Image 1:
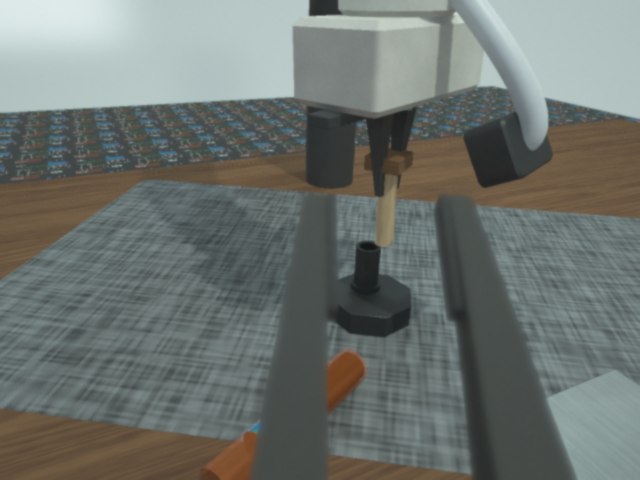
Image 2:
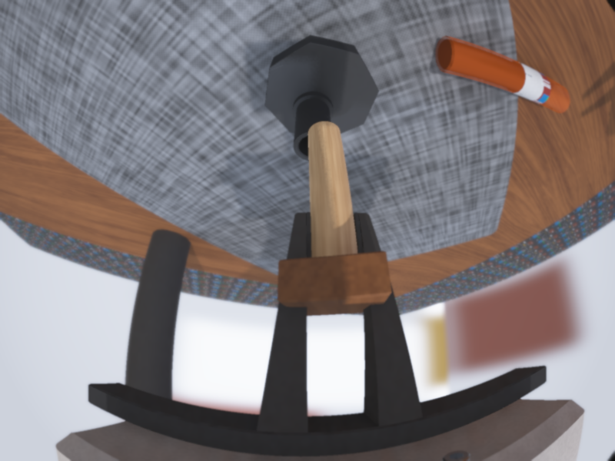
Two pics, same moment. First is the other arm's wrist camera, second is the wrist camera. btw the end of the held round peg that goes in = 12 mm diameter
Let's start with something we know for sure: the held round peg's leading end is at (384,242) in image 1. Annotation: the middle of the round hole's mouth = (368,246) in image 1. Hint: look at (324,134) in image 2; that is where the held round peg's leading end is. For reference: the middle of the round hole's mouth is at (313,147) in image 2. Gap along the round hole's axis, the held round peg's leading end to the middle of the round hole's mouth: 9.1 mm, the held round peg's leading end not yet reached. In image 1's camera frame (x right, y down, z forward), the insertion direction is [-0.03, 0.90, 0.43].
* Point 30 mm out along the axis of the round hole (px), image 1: (371,206)
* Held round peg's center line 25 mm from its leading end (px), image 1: (386,208)
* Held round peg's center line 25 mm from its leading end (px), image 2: (329,185)
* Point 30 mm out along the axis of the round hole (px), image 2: (313,201)
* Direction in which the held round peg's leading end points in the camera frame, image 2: [0.00, -0.88, 0.47]
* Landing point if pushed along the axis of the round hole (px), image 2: (323,120)
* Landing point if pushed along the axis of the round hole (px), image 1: (382,254)
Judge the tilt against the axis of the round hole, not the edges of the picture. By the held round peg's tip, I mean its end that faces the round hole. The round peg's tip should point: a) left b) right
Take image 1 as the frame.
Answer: a
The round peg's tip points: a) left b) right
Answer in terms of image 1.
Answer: b
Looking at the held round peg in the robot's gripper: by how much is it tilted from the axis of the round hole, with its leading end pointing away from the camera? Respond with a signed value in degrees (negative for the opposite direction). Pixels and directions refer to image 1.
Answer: 1
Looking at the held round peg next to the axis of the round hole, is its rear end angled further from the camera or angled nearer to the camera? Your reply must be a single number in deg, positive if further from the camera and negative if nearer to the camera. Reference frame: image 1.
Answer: -1
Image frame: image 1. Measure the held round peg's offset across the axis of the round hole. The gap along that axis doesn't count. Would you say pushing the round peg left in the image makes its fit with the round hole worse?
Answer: No
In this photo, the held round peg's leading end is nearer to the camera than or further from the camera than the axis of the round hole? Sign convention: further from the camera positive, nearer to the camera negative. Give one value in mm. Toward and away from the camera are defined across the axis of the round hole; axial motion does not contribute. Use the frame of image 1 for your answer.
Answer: -11.1
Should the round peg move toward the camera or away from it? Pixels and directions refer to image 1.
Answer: away
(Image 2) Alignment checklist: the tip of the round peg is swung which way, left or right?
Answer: left
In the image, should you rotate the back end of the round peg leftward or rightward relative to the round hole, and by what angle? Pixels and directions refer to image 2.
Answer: Leftward, 2°
